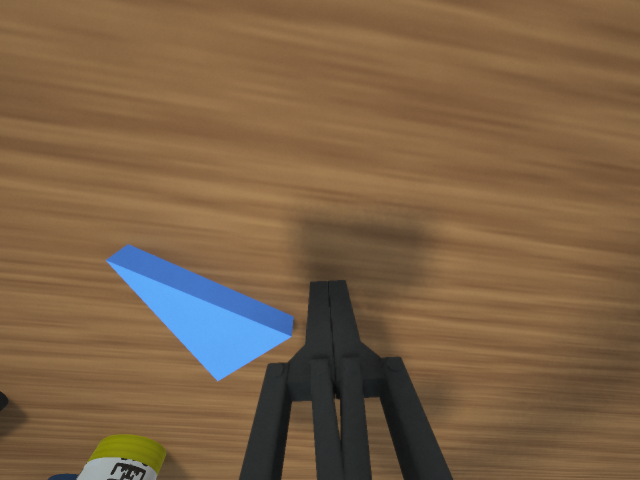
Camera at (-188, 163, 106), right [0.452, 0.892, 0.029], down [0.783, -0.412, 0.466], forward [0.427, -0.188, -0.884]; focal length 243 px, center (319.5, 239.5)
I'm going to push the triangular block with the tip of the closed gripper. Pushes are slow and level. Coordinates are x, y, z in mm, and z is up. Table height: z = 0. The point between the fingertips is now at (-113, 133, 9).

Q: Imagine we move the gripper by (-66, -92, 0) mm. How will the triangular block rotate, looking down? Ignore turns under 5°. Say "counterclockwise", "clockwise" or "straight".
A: counterclockwise
